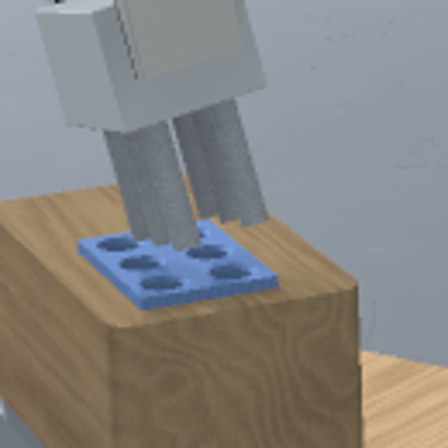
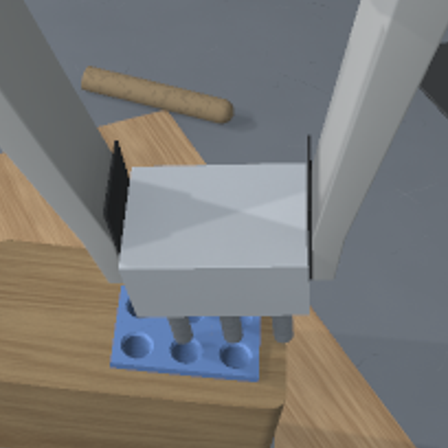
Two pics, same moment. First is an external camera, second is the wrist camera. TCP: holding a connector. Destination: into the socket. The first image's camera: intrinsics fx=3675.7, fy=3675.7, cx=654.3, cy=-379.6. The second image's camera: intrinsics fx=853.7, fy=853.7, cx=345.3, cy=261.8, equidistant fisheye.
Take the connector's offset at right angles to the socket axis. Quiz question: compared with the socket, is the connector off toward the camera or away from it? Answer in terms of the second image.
Away from it

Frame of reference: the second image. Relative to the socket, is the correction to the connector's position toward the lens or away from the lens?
Toward the lens

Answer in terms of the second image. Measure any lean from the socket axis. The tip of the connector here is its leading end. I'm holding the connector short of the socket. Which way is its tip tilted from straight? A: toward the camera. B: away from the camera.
B

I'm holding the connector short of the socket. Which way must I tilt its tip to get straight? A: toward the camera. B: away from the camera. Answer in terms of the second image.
A

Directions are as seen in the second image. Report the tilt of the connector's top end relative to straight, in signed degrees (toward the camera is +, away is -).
+11°

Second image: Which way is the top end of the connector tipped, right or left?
It's tipped left.

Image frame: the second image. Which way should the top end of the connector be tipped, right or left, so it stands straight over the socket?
It should be tipped right.

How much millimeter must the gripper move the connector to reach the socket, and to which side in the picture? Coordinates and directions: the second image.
10 mm to the left

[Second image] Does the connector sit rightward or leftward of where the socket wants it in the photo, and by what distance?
Rightward, 10 mm
